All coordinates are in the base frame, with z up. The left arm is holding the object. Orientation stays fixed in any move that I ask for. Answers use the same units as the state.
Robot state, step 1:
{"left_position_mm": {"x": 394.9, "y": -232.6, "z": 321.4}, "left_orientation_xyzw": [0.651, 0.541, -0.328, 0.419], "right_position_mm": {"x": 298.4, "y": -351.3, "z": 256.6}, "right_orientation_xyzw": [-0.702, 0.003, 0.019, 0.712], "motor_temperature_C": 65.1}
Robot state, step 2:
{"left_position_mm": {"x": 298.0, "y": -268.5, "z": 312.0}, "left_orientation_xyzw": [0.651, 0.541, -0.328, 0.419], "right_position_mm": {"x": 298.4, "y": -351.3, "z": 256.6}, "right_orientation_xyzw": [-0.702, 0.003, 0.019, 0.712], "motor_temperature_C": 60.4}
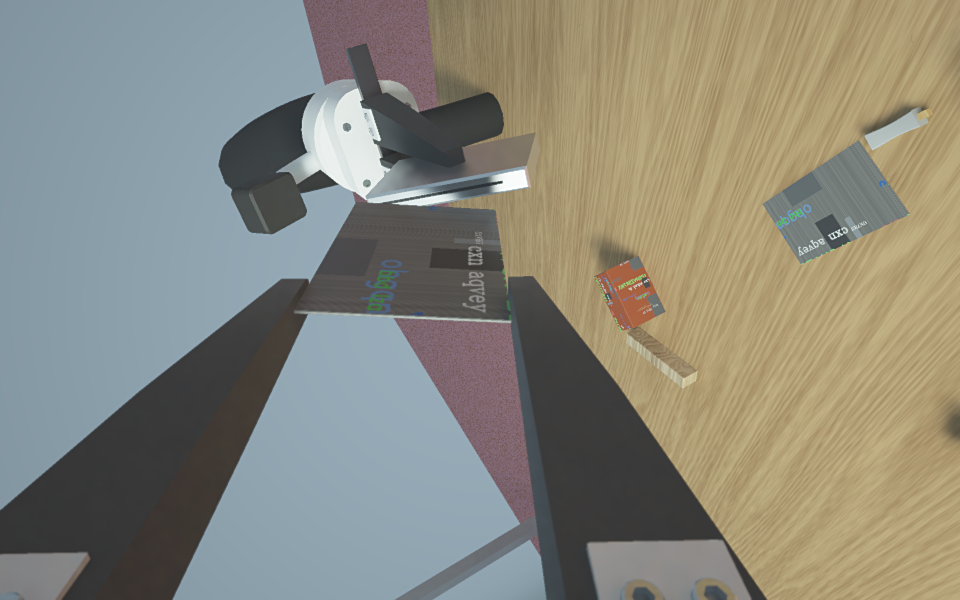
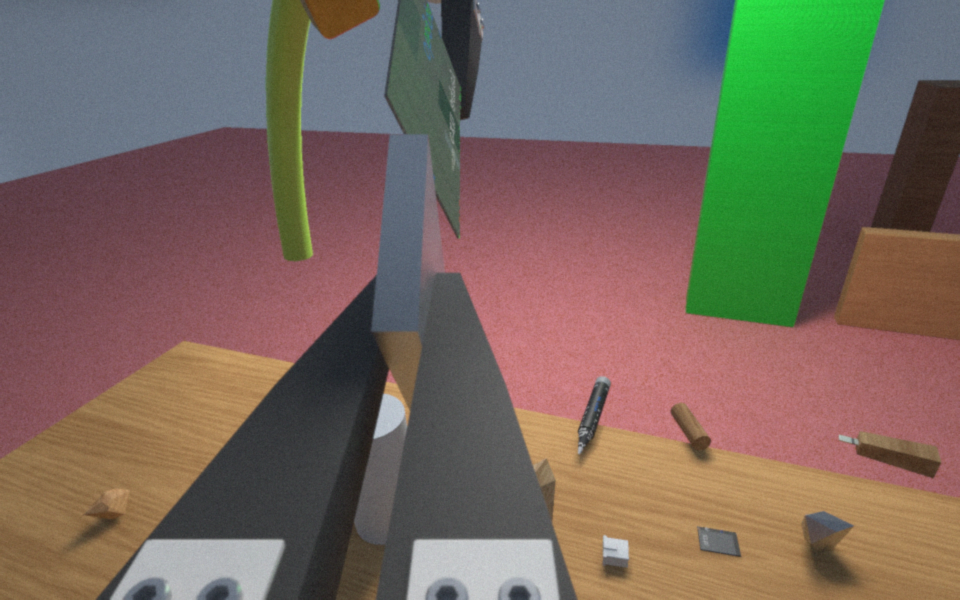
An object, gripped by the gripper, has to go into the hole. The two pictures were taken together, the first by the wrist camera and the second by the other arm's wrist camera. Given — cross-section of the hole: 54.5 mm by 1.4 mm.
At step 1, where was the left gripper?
{"x": 394.9, "y": -232.6, "z": 321.4}
